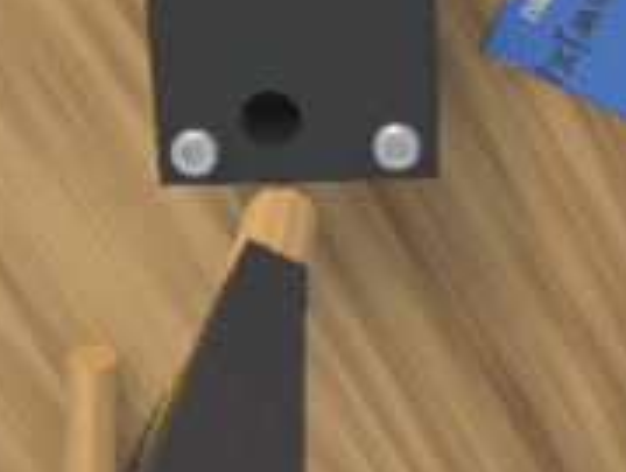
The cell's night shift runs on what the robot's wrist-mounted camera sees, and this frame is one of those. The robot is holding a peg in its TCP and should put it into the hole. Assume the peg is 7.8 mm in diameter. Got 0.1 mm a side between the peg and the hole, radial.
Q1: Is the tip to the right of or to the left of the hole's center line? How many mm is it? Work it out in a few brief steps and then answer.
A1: Tip at [281, 222], hole at [270, 119]
Gap along the axis ≈ 35.2 mm
Pushed straight in, it lands at [312, 106]
Its miss has a component of 36.1 px to the right
Scale that way ≈ 7.61 px/mm
Offset = 36.1 / 7.61 = 4.7 mm
Final answer: Right, 4.7 mm

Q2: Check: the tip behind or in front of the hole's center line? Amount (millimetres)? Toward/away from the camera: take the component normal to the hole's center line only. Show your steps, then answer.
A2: Tip at [281, 222], hole at [270, 119]
Gap along the axis ≈ 35.2 mm
Pushed straight in, it lands at [312, 106]
Its miss has a component of 24.1 px toward the viewer
Scale that way ≈ 7.18 px/mm
Offset = 24.1 / 7.18 = 3.4 mm
Final answer: In front, 3.4 mm

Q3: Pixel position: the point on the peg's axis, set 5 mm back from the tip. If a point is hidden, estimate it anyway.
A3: [275, 243]

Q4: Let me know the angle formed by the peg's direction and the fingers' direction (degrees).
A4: 1 degree

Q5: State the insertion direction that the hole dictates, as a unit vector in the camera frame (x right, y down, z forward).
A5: [-0.01, -0.21, 0.98]

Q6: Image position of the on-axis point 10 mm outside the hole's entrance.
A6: [260, 148]

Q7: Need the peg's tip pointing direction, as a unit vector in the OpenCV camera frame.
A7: [-0.01, -0.21, 0.98]

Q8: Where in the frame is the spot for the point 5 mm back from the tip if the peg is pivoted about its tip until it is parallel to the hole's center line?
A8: [275, 243]

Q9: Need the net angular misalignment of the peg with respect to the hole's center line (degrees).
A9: 0 degrees
